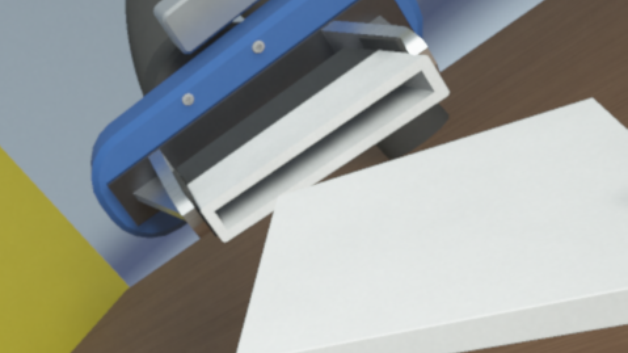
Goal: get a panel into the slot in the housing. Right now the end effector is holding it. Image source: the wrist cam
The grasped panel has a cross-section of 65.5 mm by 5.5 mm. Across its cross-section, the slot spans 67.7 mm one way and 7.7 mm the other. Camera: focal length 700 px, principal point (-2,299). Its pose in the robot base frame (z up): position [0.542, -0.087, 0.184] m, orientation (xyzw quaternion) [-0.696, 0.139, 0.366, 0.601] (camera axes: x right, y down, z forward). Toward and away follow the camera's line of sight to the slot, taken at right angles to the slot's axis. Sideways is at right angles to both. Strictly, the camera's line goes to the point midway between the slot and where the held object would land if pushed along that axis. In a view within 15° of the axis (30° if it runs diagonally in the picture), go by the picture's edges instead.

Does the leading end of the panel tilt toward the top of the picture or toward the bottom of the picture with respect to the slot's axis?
Up
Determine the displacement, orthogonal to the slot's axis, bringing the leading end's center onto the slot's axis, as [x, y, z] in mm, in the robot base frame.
[-11.3, -0.6, 3.5]
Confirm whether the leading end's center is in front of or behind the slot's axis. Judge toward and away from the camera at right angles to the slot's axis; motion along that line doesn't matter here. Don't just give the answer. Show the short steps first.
Leading end at (421,162), slot at (319,154)
Gap along the axis ≈ 41.8 mm
Pushed straight in, it lands at (359,136)
Its miss has a component of 23.6 px away from the viewer
Scale that way ≈ 3.3 px/mm
Offset = 23.6 / 3.3 = 7.2 mm
=> Behind
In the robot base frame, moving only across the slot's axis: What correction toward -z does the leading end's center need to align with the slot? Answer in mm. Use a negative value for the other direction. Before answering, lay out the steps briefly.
Move toward the bottom of the picture ≈ 9.5 mm, along [-0.94, 0.06, -0.33]
Move away from the viewer ≈ -7.2 mm, along [0.33, 0.17, -0.93]
z: 9.5 × -0.33 + -7.2 × -0.93 = 3.6 mm
=> -3.6
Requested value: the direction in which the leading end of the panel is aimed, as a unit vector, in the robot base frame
[0.31, 0.95, 0.06]
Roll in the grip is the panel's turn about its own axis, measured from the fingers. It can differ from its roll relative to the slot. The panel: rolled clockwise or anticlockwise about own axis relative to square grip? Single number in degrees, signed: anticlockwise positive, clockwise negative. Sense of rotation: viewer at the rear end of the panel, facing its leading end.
-14
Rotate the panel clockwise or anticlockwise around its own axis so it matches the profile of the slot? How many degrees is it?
Anticlockwise, 12 deg
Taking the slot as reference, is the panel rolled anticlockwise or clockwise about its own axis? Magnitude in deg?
Clockwise, 12 deg
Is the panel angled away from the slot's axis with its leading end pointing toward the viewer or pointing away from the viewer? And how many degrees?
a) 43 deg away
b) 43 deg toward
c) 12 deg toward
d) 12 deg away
d
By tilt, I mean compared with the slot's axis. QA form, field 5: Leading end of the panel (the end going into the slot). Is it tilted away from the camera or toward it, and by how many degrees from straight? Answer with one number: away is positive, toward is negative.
12°
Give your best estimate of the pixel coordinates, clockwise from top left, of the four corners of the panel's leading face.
(278,196), (592,97), (597,121), (285,214)
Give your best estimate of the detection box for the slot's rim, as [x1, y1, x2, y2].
[213, 69, 435, 230]
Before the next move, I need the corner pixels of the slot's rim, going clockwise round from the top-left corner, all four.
(213,211), (421,69), (435,91), (227,230)
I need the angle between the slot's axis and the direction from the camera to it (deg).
20 deg
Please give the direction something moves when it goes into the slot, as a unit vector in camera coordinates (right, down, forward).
[0.12, -0.37, 0.92]
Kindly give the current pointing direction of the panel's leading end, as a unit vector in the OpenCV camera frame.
[0.41, -0.47, 0.79]
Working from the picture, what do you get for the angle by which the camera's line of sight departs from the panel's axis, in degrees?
19 deg
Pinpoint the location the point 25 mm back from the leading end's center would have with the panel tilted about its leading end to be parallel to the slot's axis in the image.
(474,185)
